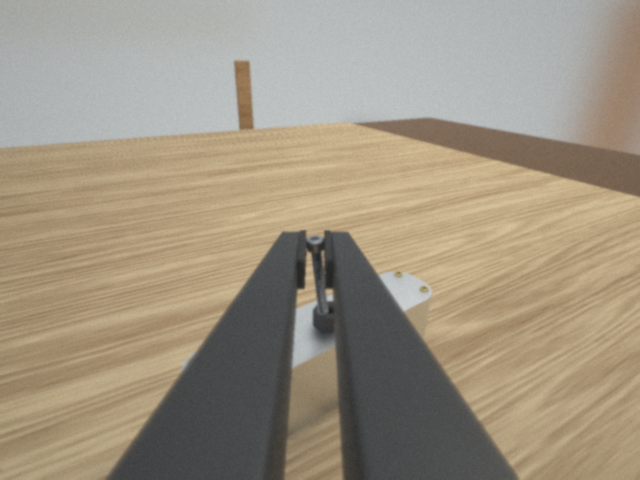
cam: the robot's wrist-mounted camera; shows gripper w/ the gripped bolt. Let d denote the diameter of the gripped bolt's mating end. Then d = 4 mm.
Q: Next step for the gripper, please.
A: Tilt the gripped bolt's rear end 6.2° to the right, pivoting on its bottom. Shift the gripped bolt 2 mm to the right and 4 mm away from the viewer. Then push it straight in.
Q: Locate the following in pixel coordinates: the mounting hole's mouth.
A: [328, 309]
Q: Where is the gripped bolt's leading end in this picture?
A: [323, 311]
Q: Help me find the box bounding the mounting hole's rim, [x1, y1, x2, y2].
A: [323, 306, 334, 312]
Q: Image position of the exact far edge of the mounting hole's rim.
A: [328, 306]
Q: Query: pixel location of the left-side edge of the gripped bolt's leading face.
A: [317, 311]
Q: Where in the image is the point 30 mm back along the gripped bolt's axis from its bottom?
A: [314, 239]
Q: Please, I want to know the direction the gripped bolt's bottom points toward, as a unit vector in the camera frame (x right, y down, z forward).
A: [0.10, 0.90, 0.43]
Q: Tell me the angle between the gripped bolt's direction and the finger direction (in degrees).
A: 90.2°
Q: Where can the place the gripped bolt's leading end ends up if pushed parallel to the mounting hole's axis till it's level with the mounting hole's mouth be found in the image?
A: [323, 315]
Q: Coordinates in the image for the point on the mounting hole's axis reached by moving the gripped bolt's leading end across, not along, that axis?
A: [328, 305]
